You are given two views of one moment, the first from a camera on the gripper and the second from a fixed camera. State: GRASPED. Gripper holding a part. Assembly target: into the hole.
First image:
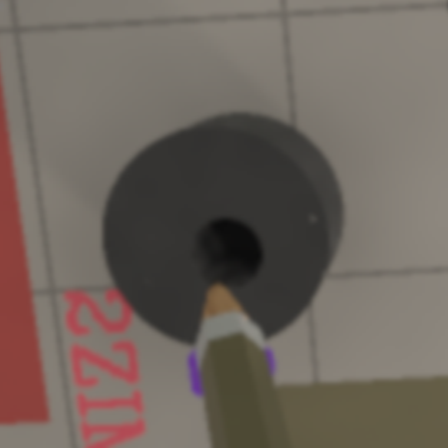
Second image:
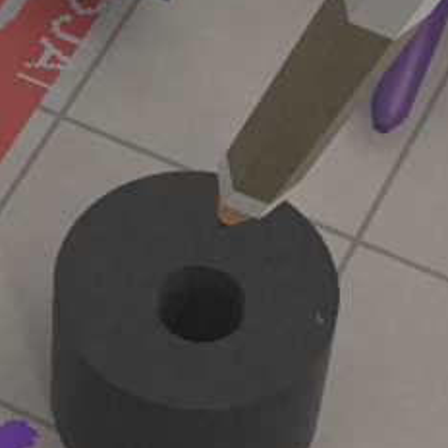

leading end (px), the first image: [215, 279]
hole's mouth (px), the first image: [227, 253]
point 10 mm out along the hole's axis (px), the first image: [214, 266]
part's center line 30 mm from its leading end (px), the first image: [238, 386]
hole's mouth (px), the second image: [200, 303]
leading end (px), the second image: [222, 224]
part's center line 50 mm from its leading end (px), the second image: [316, 91]
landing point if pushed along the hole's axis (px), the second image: [212, 310]
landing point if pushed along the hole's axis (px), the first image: [238, 253]

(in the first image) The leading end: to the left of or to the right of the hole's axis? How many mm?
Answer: right, 1.8 mm

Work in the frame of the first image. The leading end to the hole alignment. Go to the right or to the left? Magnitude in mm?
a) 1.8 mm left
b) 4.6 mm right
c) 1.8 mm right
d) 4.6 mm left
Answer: a

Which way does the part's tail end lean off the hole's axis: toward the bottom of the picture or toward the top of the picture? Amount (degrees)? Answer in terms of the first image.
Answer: down, 13°

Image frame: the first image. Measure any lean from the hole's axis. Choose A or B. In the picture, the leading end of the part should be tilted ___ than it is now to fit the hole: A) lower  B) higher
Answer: A

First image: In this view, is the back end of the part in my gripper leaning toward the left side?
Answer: No

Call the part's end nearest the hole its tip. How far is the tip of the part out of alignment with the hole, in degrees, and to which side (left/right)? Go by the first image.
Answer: 15 degrees, left

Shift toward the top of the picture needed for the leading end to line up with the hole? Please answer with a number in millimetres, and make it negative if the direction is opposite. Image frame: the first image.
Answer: +0.1

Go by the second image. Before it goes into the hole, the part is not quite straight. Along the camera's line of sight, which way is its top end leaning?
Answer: Toward the camera

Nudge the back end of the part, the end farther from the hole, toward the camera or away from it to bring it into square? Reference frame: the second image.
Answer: Away from it
